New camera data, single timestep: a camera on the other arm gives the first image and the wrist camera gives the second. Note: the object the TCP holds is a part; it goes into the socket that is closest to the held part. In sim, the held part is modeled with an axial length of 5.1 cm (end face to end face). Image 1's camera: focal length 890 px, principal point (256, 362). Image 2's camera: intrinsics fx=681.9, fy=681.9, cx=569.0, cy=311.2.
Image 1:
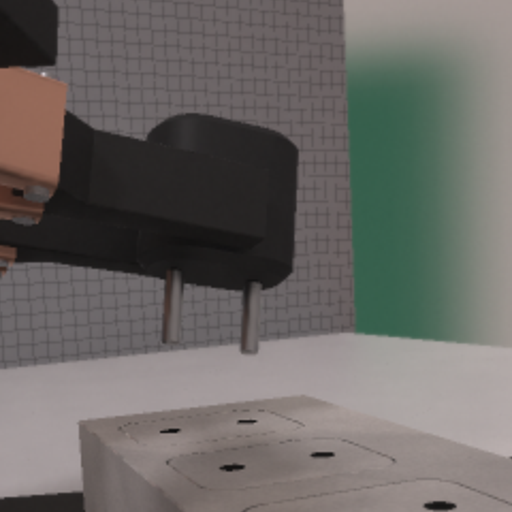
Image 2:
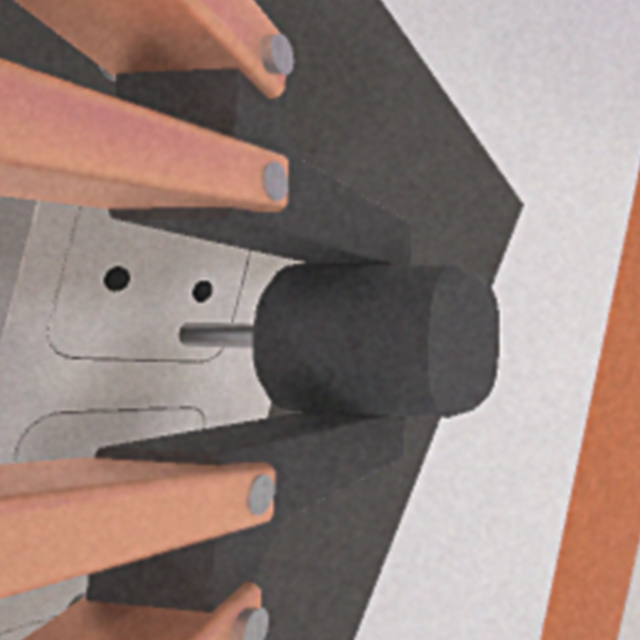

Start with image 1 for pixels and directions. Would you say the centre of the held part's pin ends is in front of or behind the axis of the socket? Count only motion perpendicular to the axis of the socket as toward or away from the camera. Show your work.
Image 1: leading end at (210, 349), socket at (209, 426)
Image 2: leading end at (220, 335), socket at (162, 285)
Let g be the gap along the axis, d the offset away from image 1's camera, and s the offset to the right in image 1
s ≈ 1.2 mm
In image 1 it looks 17.4 mm out along the axis: 0.98 g + 0.19 d = 17.4
In image 2 it looks 5.7 mm across the axis (down is positive): -0.98 d + 0.18 s = 5.7
Solving: g = 18.8 mm, d = -5.6 mm
So: In front

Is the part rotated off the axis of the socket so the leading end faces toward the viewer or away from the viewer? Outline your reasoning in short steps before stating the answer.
If it were straight, the part would be seen about 84° from end-on
It's seen about 100° from end-on
Its tail end leans 100 - 84 = 16° away from the viewer, so its leading end points toward the viewer
So: Toward
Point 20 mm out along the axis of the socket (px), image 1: (204, 342)
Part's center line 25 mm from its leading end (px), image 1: (216, 243)
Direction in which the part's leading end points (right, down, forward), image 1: [-0.05, 0.99, -0.16]
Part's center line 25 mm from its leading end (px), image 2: (343, 338)
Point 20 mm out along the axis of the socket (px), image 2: (235, 308)
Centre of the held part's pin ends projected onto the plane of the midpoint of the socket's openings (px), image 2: (152, 312)
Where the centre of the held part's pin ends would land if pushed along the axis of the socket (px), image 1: (214, 430)
